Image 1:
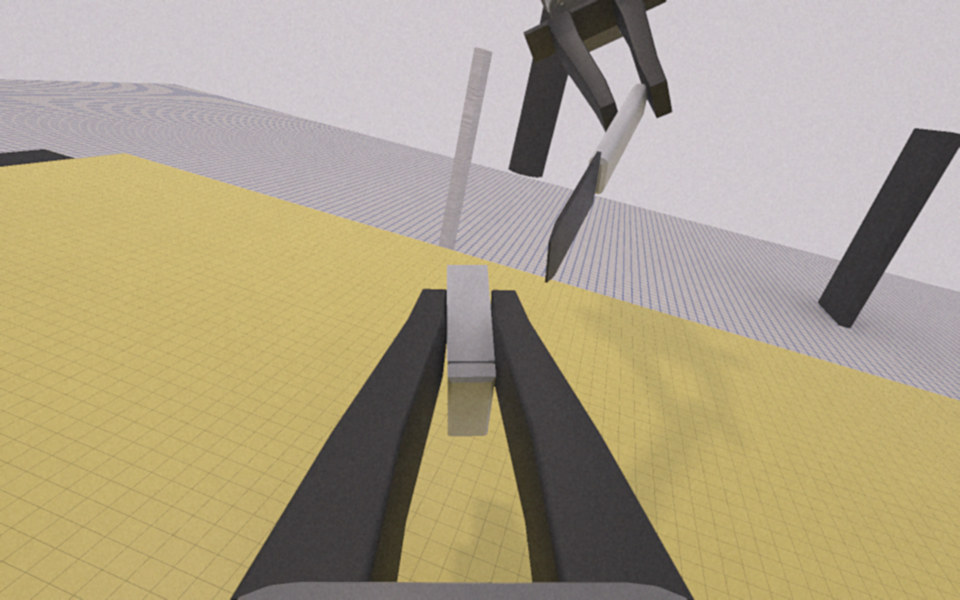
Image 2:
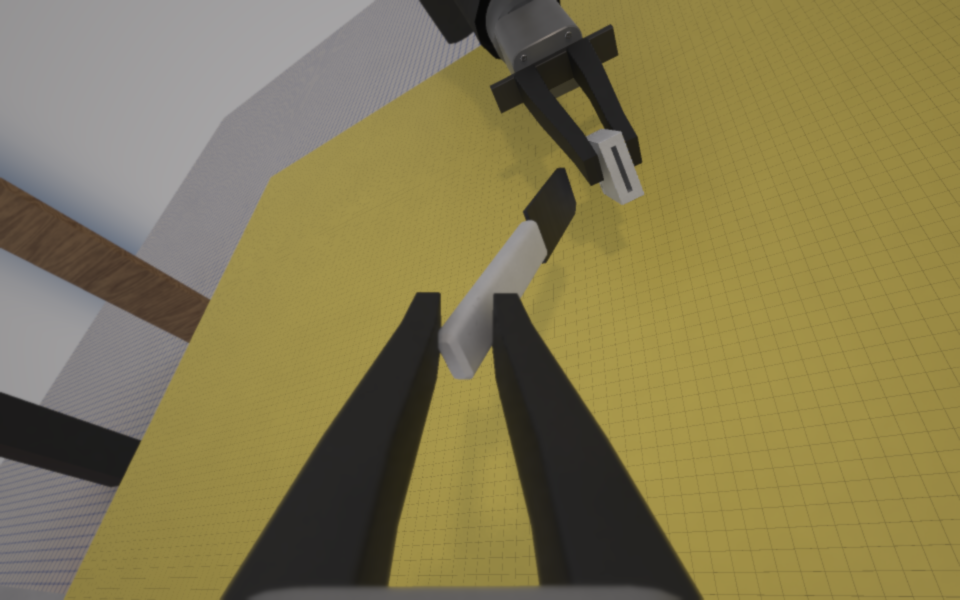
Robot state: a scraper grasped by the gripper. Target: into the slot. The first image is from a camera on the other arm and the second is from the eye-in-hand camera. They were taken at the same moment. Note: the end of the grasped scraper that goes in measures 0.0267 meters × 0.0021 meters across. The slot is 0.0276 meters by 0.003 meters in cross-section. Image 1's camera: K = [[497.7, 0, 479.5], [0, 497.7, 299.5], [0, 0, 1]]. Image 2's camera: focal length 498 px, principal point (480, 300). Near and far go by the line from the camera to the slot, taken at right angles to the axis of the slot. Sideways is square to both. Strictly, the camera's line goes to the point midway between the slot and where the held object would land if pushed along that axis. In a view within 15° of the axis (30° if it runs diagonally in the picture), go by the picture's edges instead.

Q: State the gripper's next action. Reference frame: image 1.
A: Tilt the scraper's rear end 27° left and 7° towards the camera, pivoting on its tip. Turn it 5° counterclockwise, as seen from its rear end. Move the scraper 32 mm left and 2 mm away from the camera. Then slide it straight in.
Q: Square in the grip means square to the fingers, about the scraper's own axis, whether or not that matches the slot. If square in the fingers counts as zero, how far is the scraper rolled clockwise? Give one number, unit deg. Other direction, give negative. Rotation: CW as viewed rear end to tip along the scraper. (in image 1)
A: -26
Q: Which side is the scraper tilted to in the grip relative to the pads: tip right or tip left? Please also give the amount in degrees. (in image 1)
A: Left, 24°
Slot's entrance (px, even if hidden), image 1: (465, 299)
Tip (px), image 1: (547, 263)
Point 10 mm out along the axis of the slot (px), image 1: (464, 279)
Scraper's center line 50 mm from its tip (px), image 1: (586, 192)
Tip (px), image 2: (569, 185)
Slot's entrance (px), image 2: (621, 169)
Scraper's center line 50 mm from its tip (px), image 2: (542, 225)
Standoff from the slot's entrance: 12 mm
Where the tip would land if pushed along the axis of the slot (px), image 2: (566, 182)
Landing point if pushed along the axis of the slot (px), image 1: (552, 286)
